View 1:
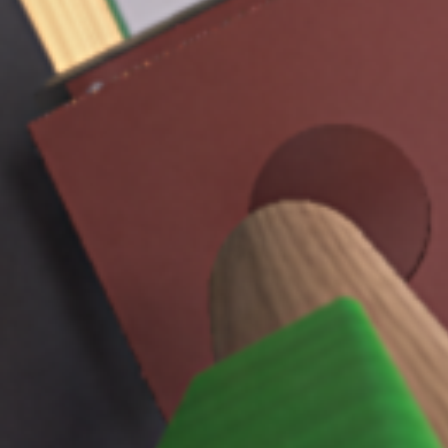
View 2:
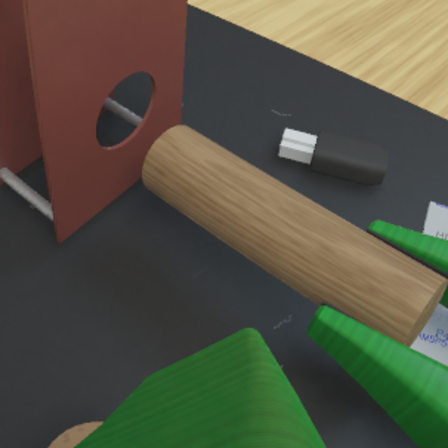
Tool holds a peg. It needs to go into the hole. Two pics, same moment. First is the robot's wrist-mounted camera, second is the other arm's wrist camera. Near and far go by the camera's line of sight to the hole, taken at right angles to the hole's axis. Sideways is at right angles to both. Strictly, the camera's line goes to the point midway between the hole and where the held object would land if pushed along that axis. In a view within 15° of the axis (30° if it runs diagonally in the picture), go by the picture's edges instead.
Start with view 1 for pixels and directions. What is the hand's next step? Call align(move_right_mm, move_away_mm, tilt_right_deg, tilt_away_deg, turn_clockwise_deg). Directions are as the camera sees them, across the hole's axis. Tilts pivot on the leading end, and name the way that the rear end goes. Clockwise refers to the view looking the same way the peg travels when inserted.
align(10.1, -2.1, -4, 6, 0)
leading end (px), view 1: (296, 295)
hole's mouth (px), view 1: (339, 217)
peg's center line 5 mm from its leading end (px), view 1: (300, 305)
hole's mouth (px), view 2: (126, 111)
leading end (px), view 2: (169, 158)
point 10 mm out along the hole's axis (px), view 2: (147, 123)
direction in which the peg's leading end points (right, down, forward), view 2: [-0.73, -0.39, 0.56]
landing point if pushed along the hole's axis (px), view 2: (127, 131)
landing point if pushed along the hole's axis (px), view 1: (286, 245)
